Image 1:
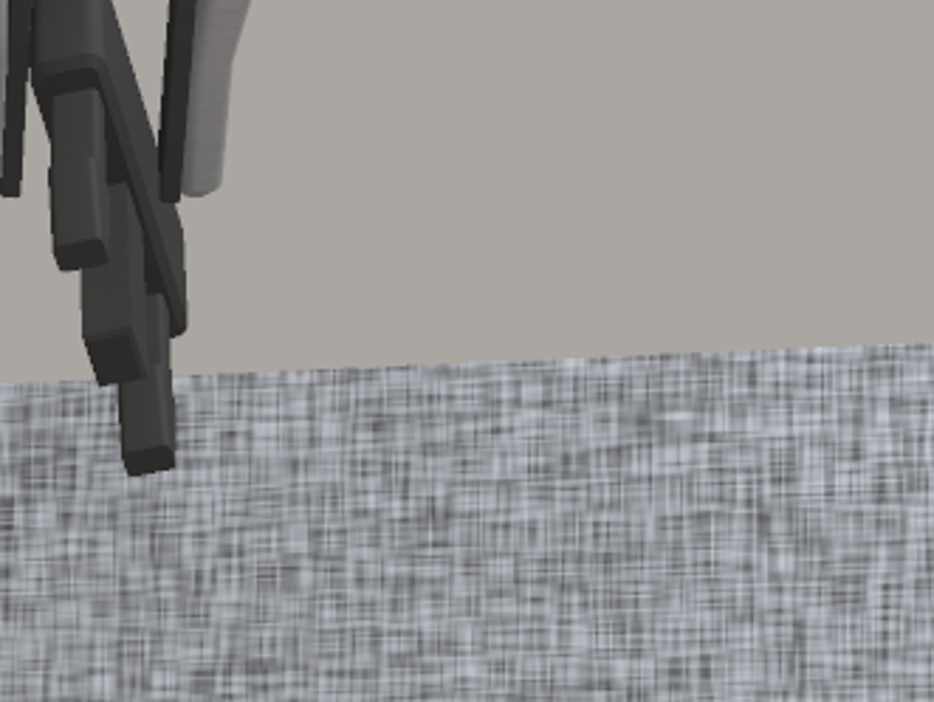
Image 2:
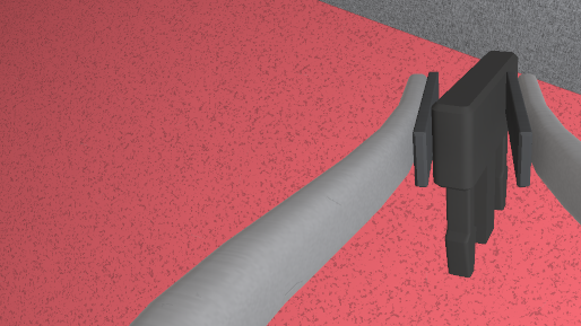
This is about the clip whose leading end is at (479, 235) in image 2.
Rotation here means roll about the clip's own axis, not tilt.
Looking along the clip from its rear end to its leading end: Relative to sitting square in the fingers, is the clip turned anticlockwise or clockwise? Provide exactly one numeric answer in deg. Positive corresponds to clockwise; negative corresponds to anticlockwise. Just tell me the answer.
17
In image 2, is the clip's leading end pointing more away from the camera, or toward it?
away
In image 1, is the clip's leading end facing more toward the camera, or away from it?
toward
